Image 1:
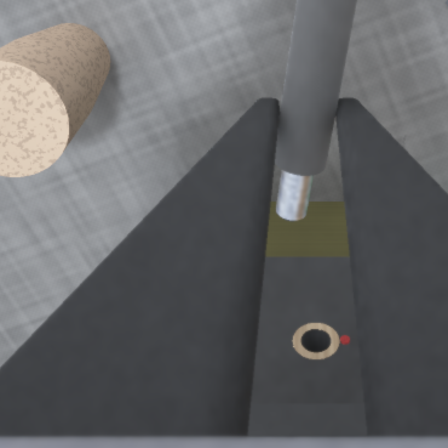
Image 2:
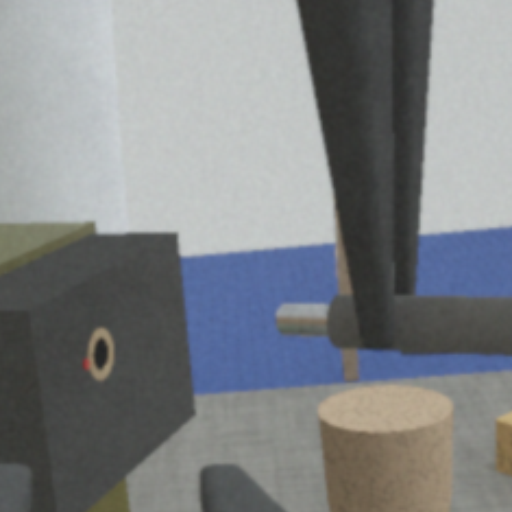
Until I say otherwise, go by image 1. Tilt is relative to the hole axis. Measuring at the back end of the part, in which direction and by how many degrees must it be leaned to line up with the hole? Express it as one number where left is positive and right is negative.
+9°
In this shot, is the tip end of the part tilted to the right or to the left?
It's tilted to the left.
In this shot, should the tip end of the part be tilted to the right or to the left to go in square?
It should be tilted to the right.
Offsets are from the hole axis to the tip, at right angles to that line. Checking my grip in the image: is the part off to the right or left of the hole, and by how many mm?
Left, 5 mm
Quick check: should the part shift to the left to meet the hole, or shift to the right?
It should shift to the right.
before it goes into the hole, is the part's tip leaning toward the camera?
no
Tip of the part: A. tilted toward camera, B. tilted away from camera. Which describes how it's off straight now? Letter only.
B
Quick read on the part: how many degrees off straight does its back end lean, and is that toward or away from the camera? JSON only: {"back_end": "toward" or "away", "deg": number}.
{"back_end": "toward", "deg": 2}
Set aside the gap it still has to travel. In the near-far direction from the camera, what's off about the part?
It's too near the camera.
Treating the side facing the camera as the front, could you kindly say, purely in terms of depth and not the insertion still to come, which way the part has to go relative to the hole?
Toward the back
